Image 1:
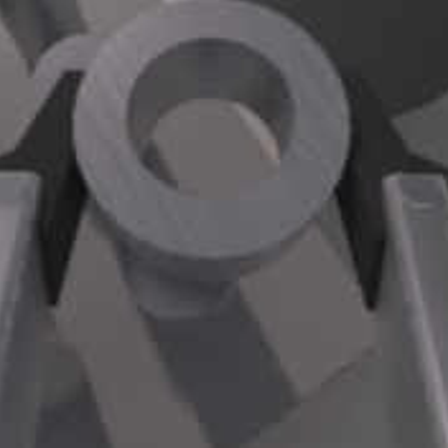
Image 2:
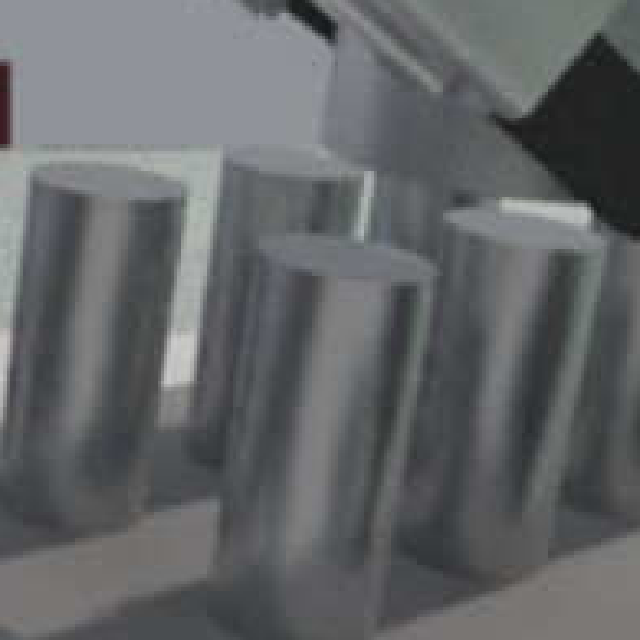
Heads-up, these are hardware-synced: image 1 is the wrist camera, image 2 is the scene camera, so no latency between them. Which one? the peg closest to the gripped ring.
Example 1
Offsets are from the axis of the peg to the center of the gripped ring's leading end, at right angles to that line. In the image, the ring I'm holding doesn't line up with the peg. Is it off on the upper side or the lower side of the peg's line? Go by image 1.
upper

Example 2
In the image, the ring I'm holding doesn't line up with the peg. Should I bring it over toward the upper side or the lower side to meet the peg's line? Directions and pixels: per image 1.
lower

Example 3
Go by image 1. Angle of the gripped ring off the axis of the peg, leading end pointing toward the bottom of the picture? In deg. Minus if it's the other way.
0

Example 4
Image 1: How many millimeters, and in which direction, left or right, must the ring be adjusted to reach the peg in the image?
5.4 mm, left

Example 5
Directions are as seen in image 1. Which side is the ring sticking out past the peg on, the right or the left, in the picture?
right
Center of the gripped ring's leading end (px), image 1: [210, 161]
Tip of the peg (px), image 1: [178, 251]
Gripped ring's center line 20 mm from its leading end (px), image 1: [210, 114]
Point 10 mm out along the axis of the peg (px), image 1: [175, 240]
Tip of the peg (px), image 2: [347, 257]
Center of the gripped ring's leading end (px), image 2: [481, 165]
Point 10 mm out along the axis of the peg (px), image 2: [361, 169]
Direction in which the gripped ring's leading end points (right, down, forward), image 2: [-0.12, 0.96, 0.24]
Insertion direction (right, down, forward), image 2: [-0.12, 0.96, 0.24]
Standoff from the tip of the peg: 12.5 mm
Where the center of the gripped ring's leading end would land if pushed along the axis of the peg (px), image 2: [461, 276]
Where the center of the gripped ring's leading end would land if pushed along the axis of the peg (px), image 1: [210, 183]
